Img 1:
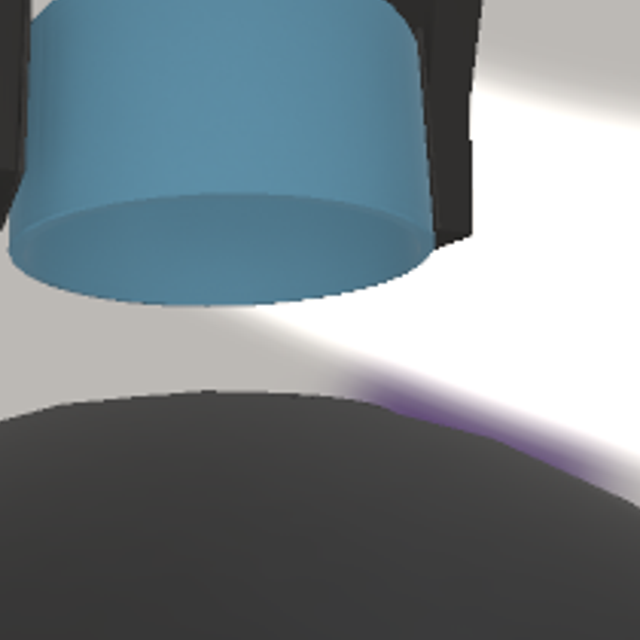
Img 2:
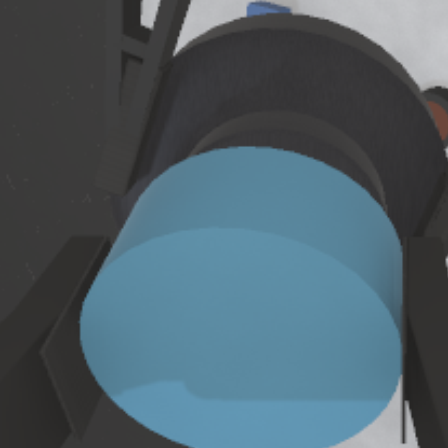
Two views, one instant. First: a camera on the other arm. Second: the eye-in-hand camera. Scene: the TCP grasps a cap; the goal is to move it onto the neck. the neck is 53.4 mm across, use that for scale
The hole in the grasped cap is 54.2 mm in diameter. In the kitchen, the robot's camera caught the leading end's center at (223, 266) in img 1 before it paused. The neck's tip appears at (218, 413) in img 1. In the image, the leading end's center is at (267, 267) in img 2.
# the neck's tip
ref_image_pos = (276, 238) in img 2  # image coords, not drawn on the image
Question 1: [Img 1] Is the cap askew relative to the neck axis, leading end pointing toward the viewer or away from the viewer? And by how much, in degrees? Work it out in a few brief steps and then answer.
If it were straight, the cap would be seen about 93° from end-on
It's seen about 105° from end-on
Its rear end leans 105 - 93 = 12° away from the viewer, so its leading end points toward the viewer
Answer: 12° toward
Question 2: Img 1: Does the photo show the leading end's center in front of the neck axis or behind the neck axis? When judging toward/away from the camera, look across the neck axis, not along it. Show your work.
Img 1: leading end at (223, 266), neck at (218, 413)
Img 2: leading end at (267, 267), neck at (276, 238)
Let g be the gap along the axis, d the offset away from img 1's camera, and s the offset to the right in img 1
s ≈ 1.0 mm
In img 1 it looks 20.6 mm out along the axis: 0.99 g + 0.16 d = 20.6
In img 2 it looks 6.4 mm out along the axis: 0.42 g + 0.9 d - 0.12 s = 6.4
Solving: g = 21.2 mm, d = -2.7 mm
Answer: In front
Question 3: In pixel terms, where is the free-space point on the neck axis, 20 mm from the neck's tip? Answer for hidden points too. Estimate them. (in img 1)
(217, 276)
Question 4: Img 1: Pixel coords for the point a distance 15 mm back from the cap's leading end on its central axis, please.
(221, 167)
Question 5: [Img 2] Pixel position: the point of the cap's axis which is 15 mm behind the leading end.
(255, 313)
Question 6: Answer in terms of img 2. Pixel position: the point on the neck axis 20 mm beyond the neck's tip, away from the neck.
(268, 276)
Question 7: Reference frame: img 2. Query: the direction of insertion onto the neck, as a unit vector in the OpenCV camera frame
[-0.08, -0.44, 0.89]
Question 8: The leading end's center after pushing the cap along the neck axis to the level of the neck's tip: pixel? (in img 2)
(276, 227)
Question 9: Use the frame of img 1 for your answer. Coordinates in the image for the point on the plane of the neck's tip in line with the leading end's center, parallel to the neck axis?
(225, 416)
